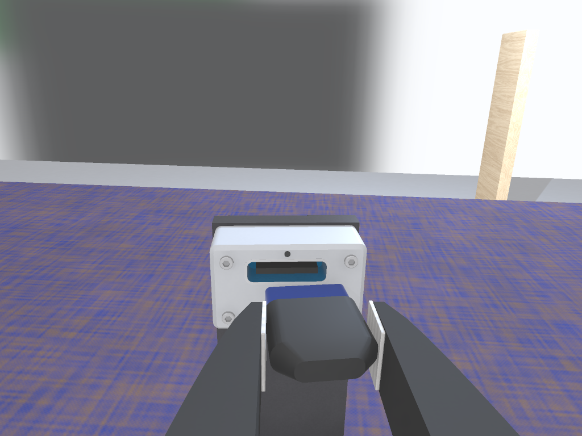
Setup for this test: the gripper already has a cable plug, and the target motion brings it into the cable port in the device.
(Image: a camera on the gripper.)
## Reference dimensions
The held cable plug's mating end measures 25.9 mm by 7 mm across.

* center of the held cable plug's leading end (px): [304, 294]
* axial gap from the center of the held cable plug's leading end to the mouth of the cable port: 5 mm
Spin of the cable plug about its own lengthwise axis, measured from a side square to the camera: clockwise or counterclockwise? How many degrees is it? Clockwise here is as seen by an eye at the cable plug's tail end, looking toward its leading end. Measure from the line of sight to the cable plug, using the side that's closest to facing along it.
18 deg clockwise
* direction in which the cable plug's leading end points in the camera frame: [-0.13, -0.31, 0.94]
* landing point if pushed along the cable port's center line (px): [303, 287]
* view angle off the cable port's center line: 27 deg
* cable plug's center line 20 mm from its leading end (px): [316, 328]
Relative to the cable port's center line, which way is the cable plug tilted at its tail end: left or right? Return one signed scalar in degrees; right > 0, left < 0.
4
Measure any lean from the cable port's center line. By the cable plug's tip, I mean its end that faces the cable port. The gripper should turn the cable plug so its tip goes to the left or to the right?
So the tip goes to the right.
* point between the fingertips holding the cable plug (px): [316, 327]
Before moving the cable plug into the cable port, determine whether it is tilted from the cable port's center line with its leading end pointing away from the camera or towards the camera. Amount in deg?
1 deg away
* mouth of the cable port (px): [287, 271]
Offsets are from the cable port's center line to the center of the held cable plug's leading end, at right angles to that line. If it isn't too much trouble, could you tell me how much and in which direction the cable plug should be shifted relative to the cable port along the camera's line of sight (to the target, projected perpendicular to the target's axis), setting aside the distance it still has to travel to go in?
7 mm toward the camera
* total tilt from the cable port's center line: 4 deg
